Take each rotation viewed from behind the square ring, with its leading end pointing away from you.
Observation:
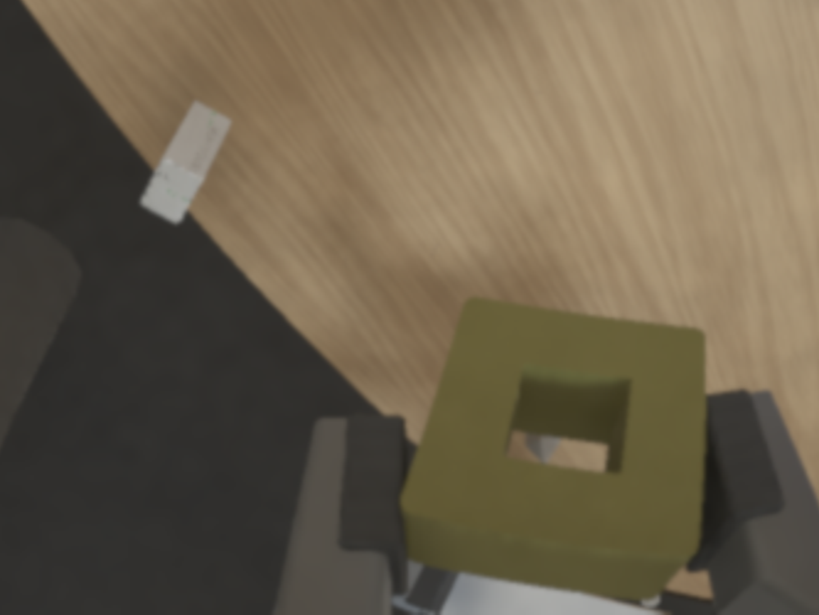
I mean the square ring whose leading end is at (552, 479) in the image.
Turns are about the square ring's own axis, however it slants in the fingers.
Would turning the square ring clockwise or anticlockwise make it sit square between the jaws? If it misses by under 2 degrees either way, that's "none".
Anticlockwise
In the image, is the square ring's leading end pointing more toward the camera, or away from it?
Away
